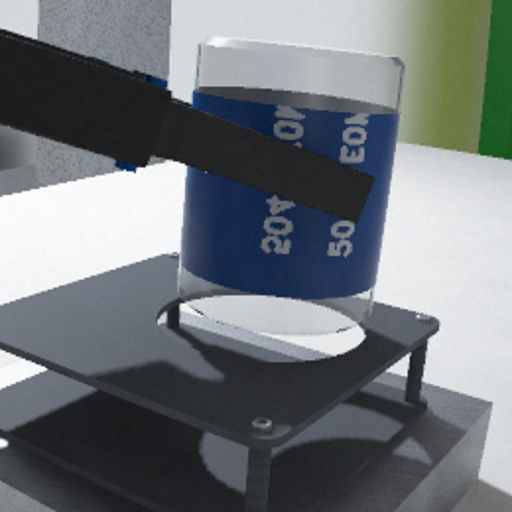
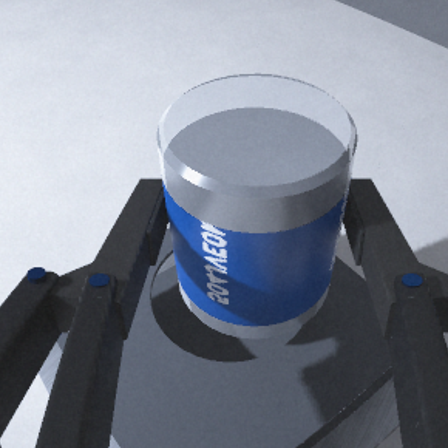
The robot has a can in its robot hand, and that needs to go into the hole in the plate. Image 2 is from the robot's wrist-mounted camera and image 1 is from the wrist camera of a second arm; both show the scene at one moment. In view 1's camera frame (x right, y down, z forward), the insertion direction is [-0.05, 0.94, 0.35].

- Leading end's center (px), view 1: [274, 302]
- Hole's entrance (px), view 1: [261, 320]
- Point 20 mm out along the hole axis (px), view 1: [266, 254]
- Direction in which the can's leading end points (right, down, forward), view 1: [-0.09, 0.93, 0.35]
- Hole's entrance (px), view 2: [230, 289]
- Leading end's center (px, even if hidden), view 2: [254, 277]
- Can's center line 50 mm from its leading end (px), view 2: [256, 177]
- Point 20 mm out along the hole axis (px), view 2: [228, 259]
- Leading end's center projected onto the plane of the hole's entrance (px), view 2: [254, 289]
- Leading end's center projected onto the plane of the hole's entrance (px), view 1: [272, 331]
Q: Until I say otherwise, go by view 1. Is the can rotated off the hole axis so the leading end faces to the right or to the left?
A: Left
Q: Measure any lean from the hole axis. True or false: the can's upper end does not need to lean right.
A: true
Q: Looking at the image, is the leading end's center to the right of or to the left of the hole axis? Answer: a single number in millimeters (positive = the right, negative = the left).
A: 3
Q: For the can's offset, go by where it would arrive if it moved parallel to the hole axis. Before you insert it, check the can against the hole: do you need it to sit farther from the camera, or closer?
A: Farther
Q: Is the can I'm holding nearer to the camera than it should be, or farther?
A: It's nearer than it should be.
